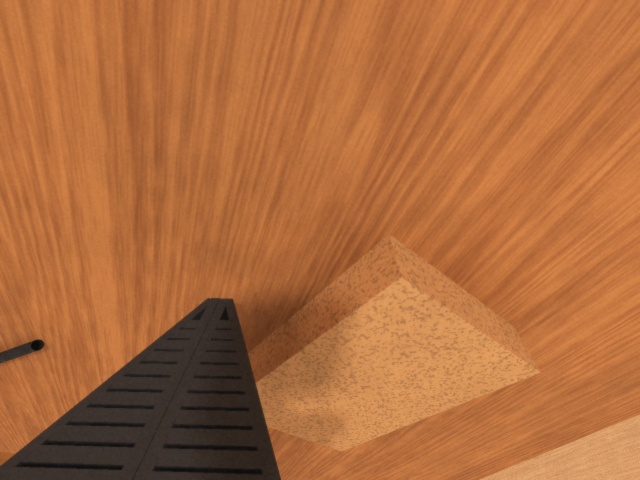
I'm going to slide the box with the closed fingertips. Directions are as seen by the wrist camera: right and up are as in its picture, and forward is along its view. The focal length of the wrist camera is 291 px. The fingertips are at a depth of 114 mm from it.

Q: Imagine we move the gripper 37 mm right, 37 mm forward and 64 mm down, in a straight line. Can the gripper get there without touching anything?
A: No.

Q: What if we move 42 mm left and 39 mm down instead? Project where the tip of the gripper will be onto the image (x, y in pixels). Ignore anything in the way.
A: [114, 407]

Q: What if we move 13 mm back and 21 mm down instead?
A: [210, 375]

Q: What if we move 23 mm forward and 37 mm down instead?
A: [239, 373]
